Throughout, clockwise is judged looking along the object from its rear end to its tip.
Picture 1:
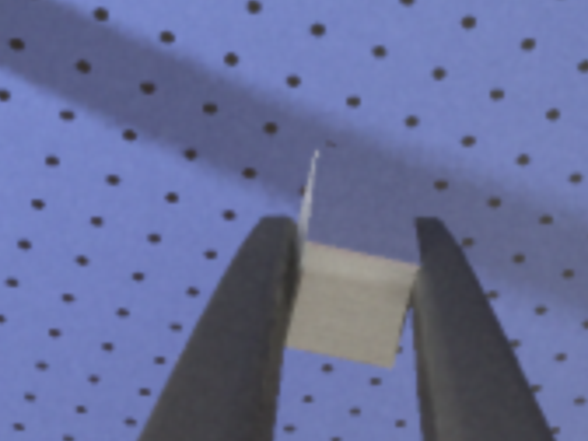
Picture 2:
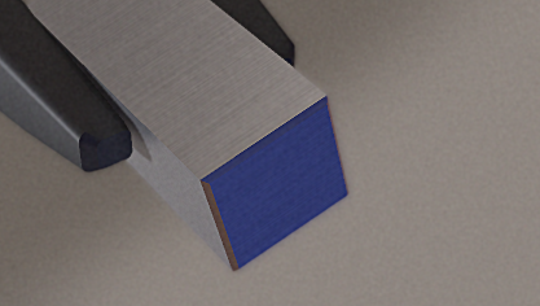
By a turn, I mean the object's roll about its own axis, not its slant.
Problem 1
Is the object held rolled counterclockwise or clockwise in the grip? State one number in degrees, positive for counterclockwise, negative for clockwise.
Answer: -13
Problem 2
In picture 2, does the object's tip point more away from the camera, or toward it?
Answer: Toward
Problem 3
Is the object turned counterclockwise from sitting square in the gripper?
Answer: No
